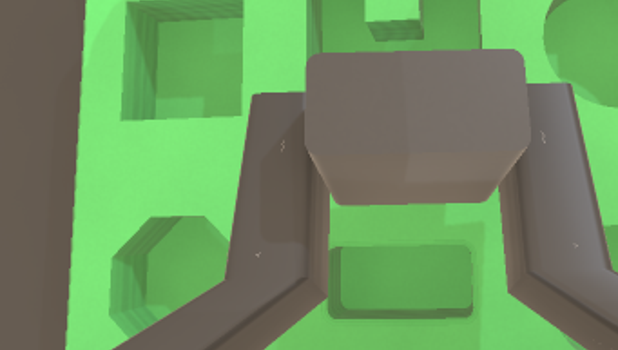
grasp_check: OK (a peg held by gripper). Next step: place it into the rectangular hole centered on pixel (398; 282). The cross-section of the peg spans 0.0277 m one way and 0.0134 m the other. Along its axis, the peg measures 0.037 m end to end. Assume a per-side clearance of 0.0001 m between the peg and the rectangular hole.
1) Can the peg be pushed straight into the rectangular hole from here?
Not yet. Swing the peg's tail end 5.7° to the left and 8.2° toward the bottom of the picture, pivoting on its leading end. Shift the peg 3.3 mm to the left and 21.0 mm toward the bottom of the picture. Then push it straight in.
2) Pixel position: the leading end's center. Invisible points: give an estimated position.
[410, 166]
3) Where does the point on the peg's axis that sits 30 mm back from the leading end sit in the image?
[415, 116]
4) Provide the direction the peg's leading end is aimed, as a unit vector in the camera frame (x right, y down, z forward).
[0.01, 0.30, 0.95]
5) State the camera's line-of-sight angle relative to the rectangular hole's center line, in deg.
7.8°
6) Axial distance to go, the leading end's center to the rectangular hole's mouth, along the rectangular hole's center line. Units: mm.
Unclear when looking along the axis: roughly 9 to 22 mm. A look from the side would help.
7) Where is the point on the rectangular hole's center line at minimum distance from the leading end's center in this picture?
[392, 288]
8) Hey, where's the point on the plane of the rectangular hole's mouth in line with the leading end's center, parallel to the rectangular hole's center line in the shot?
[415, 171]
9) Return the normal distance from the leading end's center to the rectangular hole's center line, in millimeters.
21.3 mm
